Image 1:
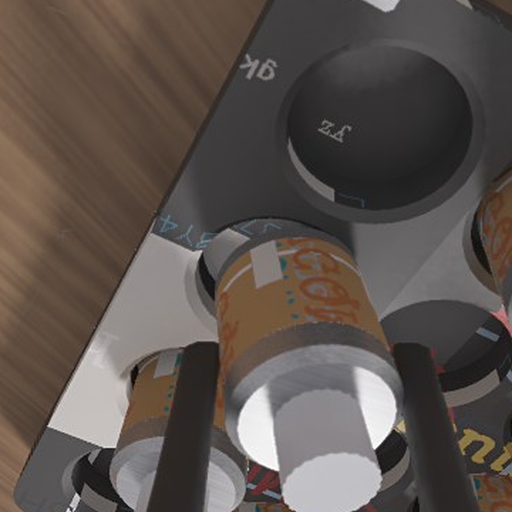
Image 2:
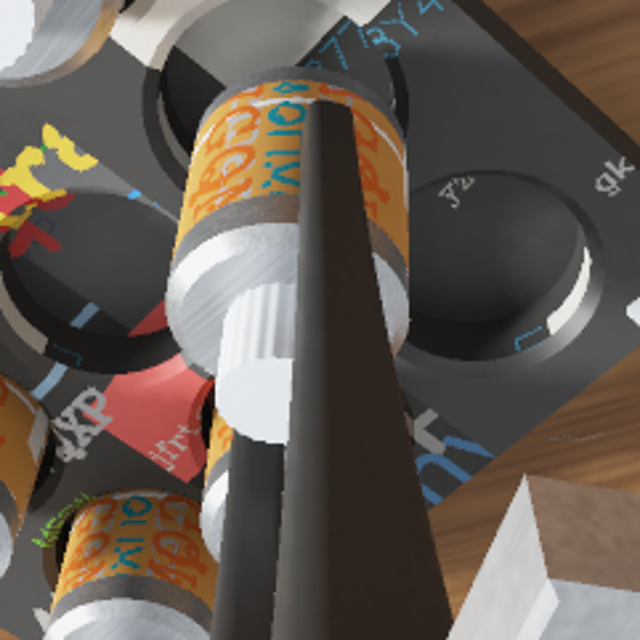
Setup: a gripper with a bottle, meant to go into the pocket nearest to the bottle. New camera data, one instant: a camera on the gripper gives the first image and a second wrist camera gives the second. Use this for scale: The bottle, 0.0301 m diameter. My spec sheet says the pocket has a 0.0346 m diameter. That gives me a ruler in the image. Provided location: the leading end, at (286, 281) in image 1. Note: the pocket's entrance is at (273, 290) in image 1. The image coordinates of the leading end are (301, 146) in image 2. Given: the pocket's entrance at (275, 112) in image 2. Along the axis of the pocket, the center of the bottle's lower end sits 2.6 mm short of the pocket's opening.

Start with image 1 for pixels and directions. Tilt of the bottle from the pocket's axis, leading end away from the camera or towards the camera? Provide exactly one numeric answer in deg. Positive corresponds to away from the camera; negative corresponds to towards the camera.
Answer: 2
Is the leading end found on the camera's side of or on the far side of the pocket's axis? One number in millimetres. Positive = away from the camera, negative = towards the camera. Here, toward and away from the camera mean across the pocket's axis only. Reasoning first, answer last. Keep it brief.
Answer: Image 1: leading end at (286, 281), pocket at (273, 290)
Image 2: leading end at (301, 146), pocket at (275, 112)
Let g be the gap along the axis, d the offset away from image 1's camera, and s the offset to the right in image 1
s ≈ 2.7 mm
In image 1 it looks -2.0 mm out along the axis: 0.65 g + 0.76 d - 0.01 s = -2.0
In image 2 it looks 4.2 mm across the axis (right is positive): -0.98 d - 0.2 s = 4.2
Solving: g = 2.6 mm, d = -4.8 mm
Final answer: -4.8
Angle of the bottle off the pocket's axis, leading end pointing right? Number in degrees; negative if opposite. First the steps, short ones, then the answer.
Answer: Leading end at (286, 281)
30 mm back along its center line: (311, 391)
If it were straight, that would be at (278, 394)
The difference has a component of 32.6 px right
At about 5.85 px/mm, that's 32.6 / 5.85 = 5.6 mm
Its rear end leans asin(5.6 / 30) = 11° that way, so its leading end points left
Final answer: -11
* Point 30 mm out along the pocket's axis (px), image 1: (262, 400)
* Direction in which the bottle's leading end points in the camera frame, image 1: [-0.12, -0.51, 0.85]
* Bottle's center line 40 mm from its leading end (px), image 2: (284, 348)
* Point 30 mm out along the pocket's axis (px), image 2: (265, 215)
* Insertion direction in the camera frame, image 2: [0.01, -0.51, 0.86]
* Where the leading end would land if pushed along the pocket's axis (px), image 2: (302, 138)
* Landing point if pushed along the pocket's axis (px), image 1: (287, 273)
